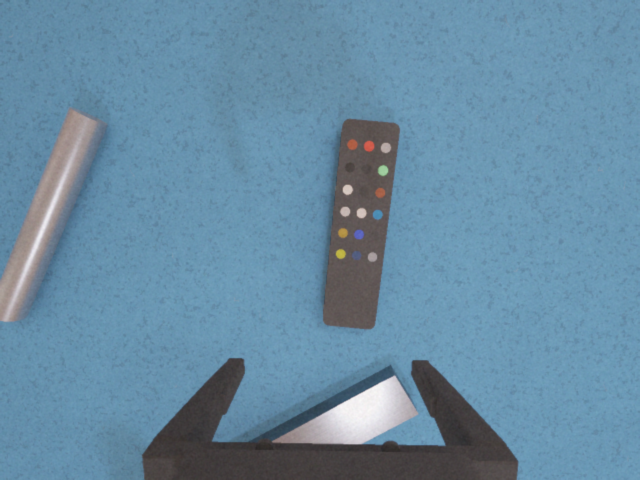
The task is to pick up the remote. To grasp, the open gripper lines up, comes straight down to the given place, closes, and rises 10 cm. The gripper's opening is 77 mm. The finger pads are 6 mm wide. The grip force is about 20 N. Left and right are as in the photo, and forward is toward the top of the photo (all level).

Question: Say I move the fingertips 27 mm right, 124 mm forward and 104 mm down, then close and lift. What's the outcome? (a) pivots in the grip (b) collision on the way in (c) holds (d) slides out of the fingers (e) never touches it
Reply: c

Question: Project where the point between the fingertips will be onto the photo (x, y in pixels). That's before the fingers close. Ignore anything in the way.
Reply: (364, 134)

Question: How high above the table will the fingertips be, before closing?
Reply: 8 mm

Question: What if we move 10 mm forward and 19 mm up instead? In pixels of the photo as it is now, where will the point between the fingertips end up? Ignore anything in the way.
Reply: (327, 370)

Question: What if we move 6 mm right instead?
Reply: (340, 367)
